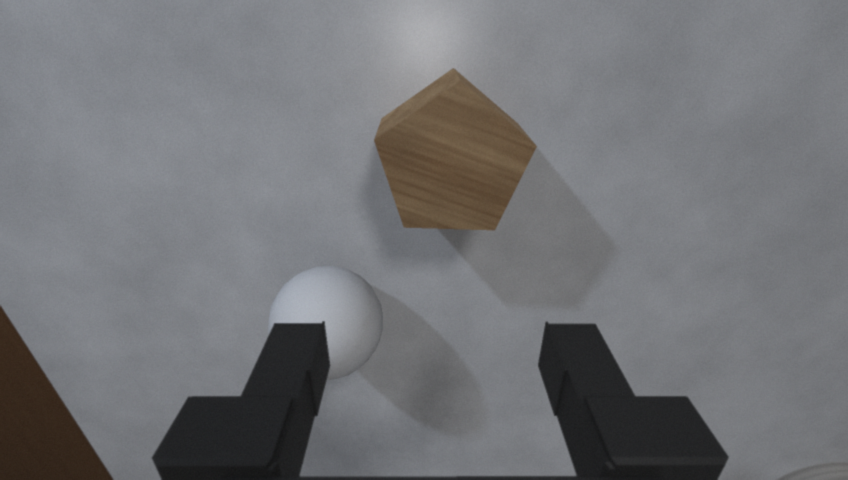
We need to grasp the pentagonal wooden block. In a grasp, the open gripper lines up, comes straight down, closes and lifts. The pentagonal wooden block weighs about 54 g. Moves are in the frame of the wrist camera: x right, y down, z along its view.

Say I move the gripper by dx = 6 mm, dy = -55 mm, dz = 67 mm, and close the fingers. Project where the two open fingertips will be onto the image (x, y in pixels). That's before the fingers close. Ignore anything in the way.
(374, 185) and (514, 186)

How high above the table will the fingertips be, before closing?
13 mm

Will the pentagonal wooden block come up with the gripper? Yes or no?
Yes

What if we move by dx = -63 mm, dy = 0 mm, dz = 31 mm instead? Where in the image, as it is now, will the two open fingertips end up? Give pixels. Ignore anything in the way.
(173, 323) and (346, 323)

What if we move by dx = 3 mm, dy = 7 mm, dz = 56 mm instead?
(364, 328) and (512, 328)
